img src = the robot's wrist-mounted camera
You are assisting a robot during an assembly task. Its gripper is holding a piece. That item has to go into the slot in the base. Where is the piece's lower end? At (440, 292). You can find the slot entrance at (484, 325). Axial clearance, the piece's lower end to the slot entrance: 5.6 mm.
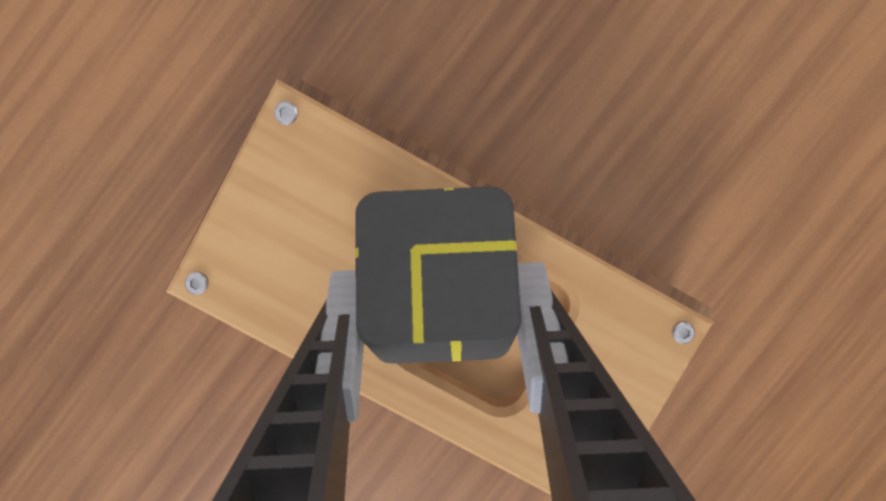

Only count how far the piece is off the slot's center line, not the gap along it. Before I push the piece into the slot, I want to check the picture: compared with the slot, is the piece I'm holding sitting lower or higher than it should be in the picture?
higher

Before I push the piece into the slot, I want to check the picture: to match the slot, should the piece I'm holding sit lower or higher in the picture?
lower

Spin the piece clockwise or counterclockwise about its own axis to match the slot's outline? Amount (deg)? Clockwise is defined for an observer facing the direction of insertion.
Clockwise, 31°

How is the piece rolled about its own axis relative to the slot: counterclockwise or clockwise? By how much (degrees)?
Counterclockwise, 31°

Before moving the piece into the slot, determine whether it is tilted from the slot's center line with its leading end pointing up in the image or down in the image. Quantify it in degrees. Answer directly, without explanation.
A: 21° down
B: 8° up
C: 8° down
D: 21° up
A

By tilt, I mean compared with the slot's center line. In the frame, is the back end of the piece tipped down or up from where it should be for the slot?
up
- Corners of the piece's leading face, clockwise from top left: (373, 232), (501, 227), (510, 356), (375, 361)
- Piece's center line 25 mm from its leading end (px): (436, 264)
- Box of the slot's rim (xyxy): [388, 229, 580, 418]
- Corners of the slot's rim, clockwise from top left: (456, 229), (580, 297), (511, 418), (388, 352)
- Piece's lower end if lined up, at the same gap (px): (486, 330)
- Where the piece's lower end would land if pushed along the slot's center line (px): (439, 288)
